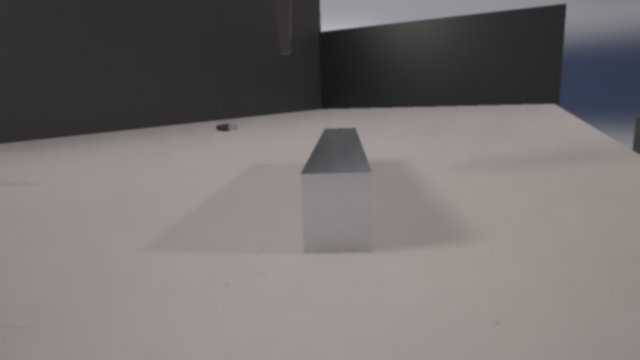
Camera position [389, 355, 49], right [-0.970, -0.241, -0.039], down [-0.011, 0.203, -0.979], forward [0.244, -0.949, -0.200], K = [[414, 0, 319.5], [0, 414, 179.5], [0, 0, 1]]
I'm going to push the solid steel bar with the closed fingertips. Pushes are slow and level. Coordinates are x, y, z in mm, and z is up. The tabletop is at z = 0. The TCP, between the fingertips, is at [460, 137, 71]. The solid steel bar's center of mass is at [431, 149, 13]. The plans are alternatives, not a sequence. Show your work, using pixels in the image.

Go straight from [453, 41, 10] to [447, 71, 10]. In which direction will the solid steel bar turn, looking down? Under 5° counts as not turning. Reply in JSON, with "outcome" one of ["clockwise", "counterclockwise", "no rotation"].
Center of mass: [339, 166]
Path: [339, 146] to [338, 151]
Looking along the push, its line passes 1 mm right of the center of mass.
That leaves almost no lever to turn it.
Answer: {"outcome": "no rotation"}

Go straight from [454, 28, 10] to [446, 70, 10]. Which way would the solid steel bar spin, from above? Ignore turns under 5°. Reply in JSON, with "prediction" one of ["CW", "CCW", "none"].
Center of mass: [339, 166]
Path: [340, 143] to [340, 151]
The line of the push goes through the center of mass.
That leaves almost no lever to turn it.
Answer: {"prediction": "none"}

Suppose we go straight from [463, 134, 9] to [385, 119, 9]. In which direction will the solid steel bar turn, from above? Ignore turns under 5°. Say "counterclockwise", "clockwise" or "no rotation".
Center of mass: [339, 166]
Path: [289, 169] to [431, 165]
Looking along the push, its line passes 21 mm left of the center of mass.
Pushing on the left turns it clockwise.
Answer: clockwise

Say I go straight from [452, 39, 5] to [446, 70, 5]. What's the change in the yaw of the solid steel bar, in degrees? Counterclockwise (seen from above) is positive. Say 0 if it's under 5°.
Center of mass: [339, 166]
Path: [341, 152] to [341, 158]
The line of the push goes through the center of mass.
That leaves almost no lever to turn it.
Answer: 0

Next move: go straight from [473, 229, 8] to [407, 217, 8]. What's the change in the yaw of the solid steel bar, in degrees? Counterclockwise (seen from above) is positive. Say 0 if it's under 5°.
Center of mass: [339, 166]
Path: [181, 217] to [369, 213]
Looking along the push, its line passes 71 mm right of the center of mass.
Pushing on the right turns it counterclockwise.
Answer: 14
